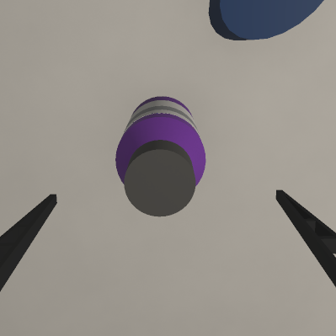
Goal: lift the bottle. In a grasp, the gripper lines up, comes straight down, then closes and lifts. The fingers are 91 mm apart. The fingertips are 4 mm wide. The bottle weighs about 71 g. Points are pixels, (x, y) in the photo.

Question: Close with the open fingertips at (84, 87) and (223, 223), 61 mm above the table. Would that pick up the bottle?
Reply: Yes
